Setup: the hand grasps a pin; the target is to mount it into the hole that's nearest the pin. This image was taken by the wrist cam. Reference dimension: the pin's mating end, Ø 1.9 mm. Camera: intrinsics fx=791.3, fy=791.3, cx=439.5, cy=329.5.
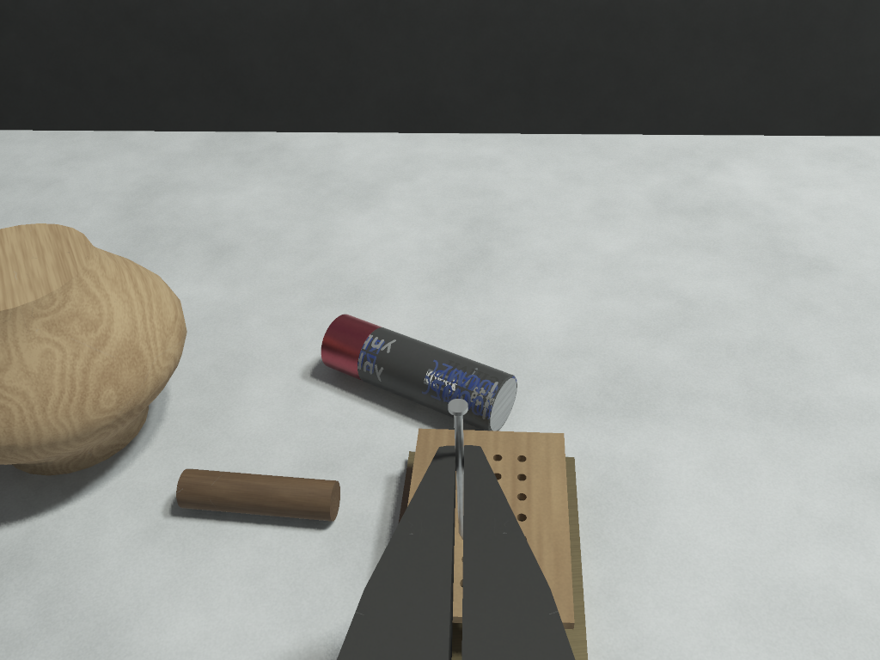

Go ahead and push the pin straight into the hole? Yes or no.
Yes. It's lined up and straight, so slide it straight in.
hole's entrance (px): [465, 583]
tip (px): [462, 539]
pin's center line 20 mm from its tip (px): [460, 484]
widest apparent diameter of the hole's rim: 11 px
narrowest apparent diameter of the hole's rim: 9 px
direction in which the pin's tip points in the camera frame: [0.04, 0.78, 0.62]
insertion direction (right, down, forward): [0.04, 0.78, 0.62]
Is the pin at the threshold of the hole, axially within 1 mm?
no
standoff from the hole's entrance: 18 mm
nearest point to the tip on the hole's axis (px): [463, 539]
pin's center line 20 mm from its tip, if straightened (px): [461, 484]
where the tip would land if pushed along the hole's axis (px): [464, 582]
